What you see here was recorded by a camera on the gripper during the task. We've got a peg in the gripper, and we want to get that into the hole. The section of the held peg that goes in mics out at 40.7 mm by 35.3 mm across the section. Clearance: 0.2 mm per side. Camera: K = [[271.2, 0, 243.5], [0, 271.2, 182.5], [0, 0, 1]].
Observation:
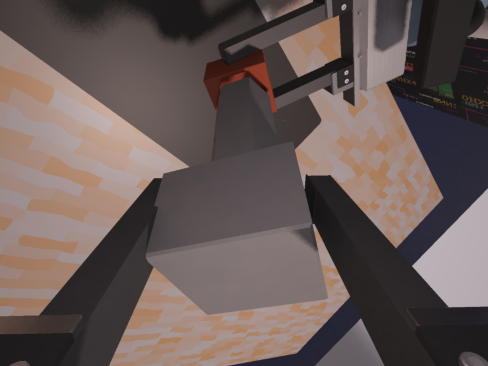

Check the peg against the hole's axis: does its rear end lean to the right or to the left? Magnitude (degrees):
0°

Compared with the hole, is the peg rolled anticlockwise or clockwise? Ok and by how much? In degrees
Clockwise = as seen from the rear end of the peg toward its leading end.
0°
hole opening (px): [241, 97]
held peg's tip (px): [242, 103]
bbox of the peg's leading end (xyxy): [217, 78, 268, 125]
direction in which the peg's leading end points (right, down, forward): [-0.02, -0.71, 0.71]
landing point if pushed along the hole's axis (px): [242, 94]
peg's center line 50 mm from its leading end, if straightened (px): [243, 144]
